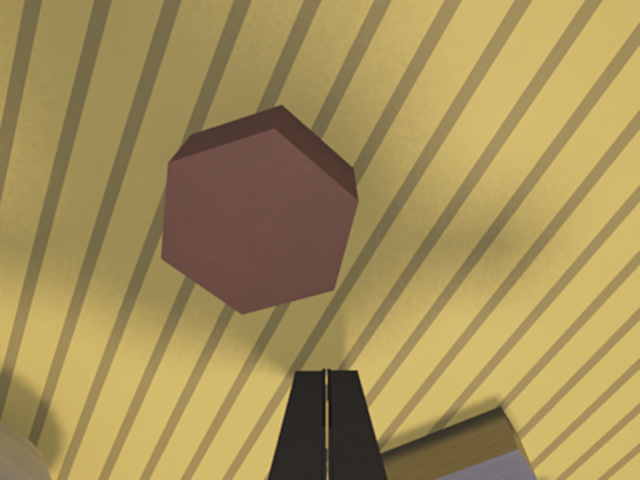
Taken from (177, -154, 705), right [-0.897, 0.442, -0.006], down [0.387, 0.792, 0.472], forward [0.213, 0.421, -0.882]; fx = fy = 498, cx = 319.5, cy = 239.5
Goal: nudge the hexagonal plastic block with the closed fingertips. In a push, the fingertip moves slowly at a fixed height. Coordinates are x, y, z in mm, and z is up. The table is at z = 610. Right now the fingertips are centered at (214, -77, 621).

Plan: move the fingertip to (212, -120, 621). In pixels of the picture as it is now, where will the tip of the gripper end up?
(237, 242)

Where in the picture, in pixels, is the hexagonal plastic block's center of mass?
(261, 211)

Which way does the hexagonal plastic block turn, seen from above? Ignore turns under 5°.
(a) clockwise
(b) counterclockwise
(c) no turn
a

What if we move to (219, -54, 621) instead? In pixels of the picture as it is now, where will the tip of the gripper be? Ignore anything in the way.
(349, 461)

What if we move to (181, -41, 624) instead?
(516, 460)
